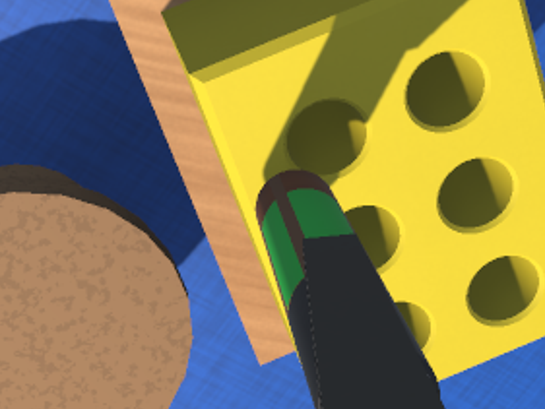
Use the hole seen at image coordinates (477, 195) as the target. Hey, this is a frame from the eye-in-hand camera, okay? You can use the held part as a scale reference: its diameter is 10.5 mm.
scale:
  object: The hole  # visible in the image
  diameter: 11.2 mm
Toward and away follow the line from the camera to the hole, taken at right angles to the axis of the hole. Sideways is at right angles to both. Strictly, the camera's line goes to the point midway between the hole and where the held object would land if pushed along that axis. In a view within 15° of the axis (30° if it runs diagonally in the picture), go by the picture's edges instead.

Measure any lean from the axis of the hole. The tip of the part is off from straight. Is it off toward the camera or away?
away
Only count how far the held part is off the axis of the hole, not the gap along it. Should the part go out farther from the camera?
Yes
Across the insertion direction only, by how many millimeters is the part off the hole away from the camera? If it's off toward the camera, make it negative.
-19.1 mm
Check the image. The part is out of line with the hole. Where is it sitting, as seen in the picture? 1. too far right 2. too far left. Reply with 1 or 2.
2
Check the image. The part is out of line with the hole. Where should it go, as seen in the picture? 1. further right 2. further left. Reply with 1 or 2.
1
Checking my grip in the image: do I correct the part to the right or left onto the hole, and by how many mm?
Right, 20.9 mm
